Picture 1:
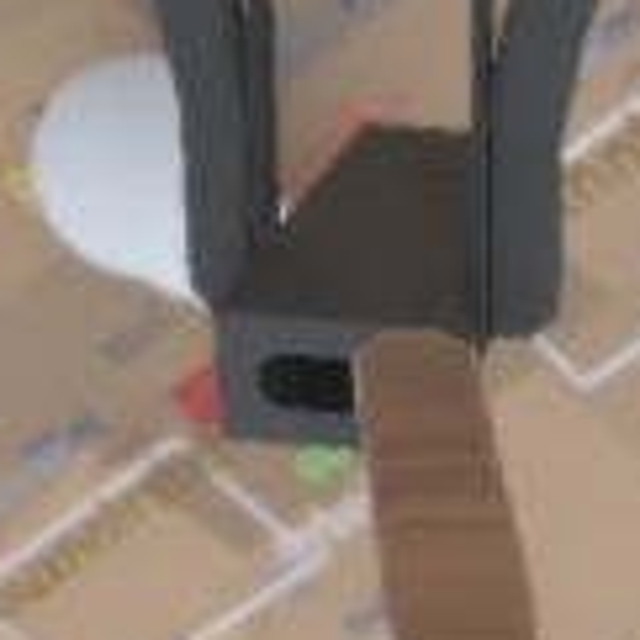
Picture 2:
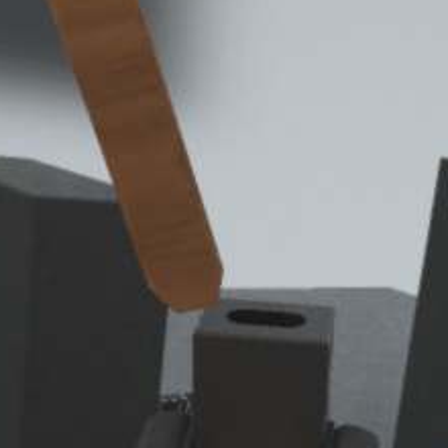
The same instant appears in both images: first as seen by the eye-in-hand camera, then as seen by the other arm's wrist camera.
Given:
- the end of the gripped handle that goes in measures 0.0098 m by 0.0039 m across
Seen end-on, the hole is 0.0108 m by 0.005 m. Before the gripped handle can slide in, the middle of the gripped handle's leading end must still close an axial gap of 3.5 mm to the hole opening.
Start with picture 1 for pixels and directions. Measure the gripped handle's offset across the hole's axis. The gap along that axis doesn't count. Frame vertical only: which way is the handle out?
Toward the top
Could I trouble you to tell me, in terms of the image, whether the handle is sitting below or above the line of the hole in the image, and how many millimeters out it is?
Above, 5.2 mm
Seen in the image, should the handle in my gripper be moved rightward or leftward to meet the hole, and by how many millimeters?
Leftward, 8.7 mm
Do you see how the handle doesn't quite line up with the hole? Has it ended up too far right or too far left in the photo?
It's ended up too far right.
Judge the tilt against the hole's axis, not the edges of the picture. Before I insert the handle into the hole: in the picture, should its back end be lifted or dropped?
Lifted
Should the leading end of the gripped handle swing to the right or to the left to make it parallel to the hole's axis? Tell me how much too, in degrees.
Right, 17.1°
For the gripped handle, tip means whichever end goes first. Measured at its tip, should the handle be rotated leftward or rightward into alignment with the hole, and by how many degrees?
Rightward, 17.1°
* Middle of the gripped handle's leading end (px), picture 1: x=410, y=343
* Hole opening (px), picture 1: x=321, y=384
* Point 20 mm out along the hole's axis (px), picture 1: x=252, y=488
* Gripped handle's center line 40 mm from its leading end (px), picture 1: x=454, y=578
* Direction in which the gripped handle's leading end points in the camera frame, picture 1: [-0.25, -0.47, 0.84]
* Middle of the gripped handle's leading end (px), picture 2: x=196, y=307
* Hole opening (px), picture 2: x=266, y=318
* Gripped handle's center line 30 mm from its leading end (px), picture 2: x=117, y=70
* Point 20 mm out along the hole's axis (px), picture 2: x=270, y=172
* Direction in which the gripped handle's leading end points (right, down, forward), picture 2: [0.23, 0.88, 0.43]
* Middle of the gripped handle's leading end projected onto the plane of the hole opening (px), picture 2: x=196, y=331
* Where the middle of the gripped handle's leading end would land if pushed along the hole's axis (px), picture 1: x=420, y=327
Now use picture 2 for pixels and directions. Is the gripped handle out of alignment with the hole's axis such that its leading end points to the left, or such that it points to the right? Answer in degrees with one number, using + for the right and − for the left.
16.9
